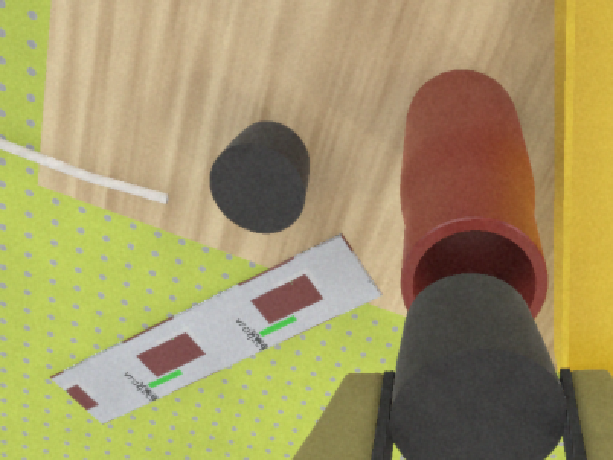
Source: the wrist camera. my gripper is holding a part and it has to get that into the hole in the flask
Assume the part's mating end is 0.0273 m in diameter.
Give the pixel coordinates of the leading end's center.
(468,330)

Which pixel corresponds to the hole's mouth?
(474,287)

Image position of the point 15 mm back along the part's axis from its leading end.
(474,377)

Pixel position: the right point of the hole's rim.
(536,283)

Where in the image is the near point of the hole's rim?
(471,230)

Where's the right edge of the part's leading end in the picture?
(531,324)

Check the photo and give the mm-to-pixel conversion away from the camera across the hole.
3.9

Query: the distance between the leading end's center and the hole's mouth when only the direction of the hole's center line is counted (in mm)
27.6 mm

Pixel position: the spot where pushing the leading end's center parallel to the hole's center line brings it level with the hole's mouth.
(464,261)

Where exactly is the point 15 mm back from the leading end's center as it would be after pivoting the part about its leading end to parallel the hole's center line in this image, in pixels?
(471,377)

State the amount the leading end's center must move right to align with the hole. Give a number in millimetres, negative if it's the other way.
1.9

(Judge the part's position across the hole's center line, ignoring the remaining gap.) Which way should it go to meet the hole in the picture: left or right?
Right

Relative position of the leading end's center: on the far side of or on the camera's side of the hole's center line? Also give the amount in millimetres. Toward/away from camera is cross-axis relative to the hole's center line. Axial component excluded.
Camera's side, 6.7 mm

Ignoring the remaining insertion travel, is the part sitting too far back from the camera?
No.

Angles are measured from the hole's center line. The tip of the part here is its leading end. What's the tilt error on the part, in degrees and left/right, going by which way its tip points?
2.0° left
